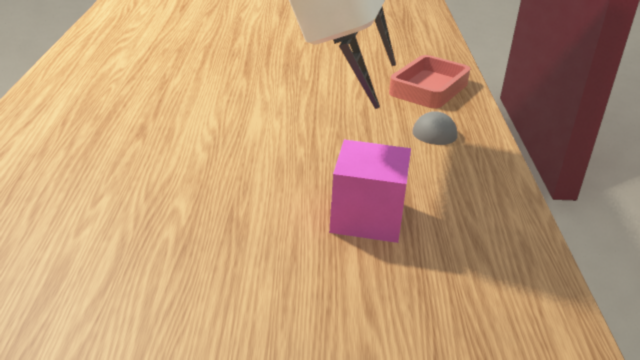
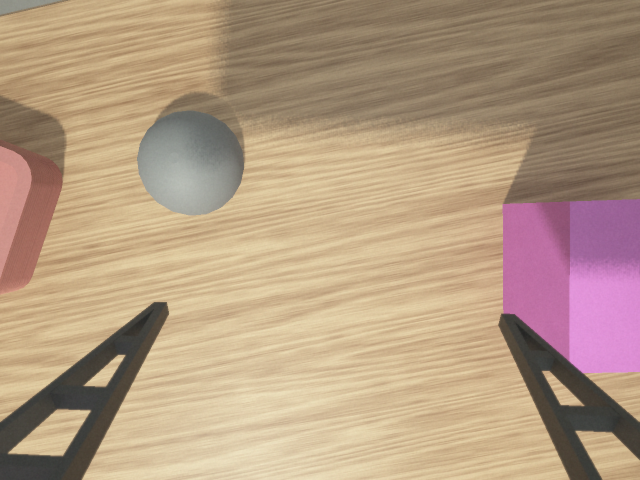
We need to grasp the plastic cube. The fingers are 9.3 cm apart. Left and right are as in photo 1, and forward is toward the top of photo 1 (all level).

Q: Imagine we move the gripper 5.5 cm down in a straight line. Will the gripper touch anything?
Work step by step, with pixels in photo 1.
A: Path of the gripper's tip: [386, 85] to [380, 139]
Height above the table: 7.4 cm to 1.9 cm
Nothing is in the way.
Answer: No.
